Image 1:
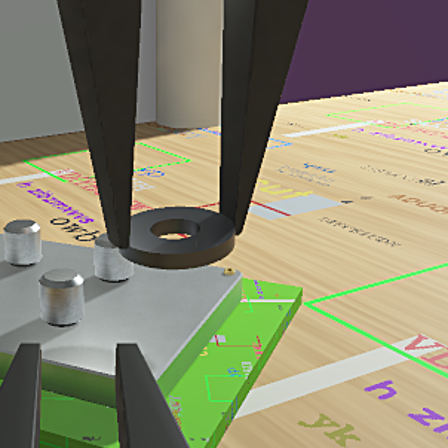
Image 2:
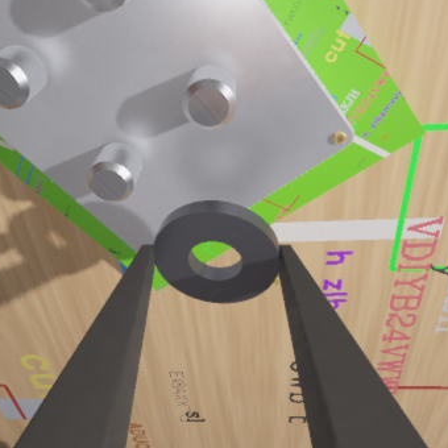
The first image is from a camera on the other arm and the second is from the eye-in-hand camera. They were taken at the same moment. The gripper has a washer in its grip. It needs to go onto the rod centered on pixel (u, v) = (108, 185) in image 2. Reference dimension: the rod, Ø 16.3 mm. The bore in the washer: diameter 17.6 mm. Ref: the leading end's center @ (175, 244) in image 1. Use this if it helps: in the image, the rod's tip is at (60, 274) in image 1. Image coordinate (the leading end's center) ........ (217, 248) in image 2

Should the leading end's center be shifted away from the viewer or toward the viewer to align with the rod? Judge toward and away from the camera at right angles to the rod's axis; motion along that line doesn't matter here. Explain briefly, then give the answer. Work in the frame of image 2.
Image 2: leading end at (217, 248), rod at (108, 185)
Image 1: leading end at (175, 244), rod at (60, 274)
Let g be the gap along the axis, d the offset away from image 2's camera, and s the offset to the right in image 2
s ≈ 40.7 mm
In image 2 it looks 3.6 mm out along the axis: 0.59 g + 0.78 d - 0.2 s = 3.6
In image 1 it looks 9.0 mm out along the axis: 0.93 g - 0.38 d + 0.03 s = 9.0
Solving: g = 11.1 mm, d = 6.7 mm
So: Toward
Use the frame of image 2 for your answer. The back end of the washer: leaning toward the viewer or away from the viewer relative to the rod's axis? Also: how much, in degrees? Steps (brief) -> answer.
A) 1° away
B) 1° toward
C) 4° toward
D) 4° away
Leading end at (217, 248)
10 mm back along its center line: (213, 271)
If it were straight, that would be at (215, 269)
The difference has a component of 1.7 px away from the viewer
At about 2.38 px/mm, that's 1.7 / 2.38 = 0.7 mm
Its back end leans asin(0.7 / 10) = 4° that way, so its leading end points toward the viewer
So: D
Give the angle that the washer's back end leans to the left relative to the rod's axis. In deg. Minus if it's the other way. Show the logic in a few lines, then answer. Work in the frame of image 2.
Leading end at (217, 248)
10 mm back along its center line: (213, 271)
If it were straight, that would be at (215, 269)
The difference has a component of 1.8 px to the left
At about 3.15 px/mm, that's 1.8 / 3.15 = 0.6 mm
Its back end leans asin(0.6 / 10) = 3° that way, so its leading end points to the right
So: +3
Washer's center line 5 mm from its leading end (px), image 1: (175, 231)
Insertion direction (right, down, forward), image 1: [0.04, 0.95, 0.32]
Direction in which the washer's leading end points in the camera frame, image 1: [0.09, 0.92, 0.39]
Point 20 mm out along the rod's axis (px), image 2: (90, 220)
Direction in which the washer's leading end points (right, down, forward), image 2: [0.13, -0.57, 0.81]
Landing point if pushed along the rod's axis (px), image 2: (218, 228)
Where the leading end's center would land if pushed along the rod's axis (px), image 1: (175, 272)
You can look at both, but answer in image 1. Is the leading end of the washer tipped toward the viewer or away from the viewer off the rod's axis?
Away
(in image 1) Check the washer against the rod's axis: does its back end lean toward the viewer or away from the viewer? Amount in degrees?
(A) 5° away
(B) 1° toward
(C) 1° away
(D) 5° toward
D
